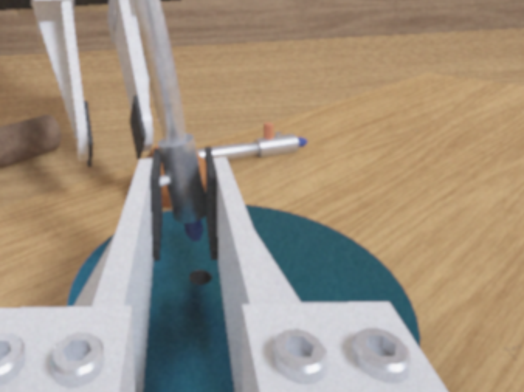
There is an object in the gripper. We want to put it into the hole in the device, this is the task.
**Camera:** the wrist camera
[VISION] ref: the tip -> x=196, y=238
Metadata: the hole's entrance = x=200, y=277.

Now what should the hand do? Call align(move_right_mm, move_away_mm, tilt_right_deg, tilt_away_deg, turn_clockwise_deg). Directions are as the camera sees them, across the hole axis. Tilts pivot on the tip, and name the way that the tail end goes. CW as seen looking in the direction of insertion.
align(1.0, -6.5, 10, -1, 0)
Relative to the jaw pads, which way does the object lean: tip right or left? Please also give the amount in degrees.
right, 10°
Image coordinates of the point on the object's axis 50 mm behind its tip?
x=159, y=62
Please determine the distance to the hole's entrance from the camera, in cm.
13.3 cm
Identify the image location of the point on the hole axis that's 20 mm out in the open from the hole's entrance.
x=199, y=205
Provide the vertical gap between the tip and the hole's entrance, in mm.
6.8 mm
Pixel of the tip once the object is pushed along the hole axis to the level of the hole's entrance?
x=196, y=261
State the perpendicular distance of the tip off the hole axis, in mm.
6.6 mm
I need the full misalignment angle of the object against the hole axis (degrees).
10°
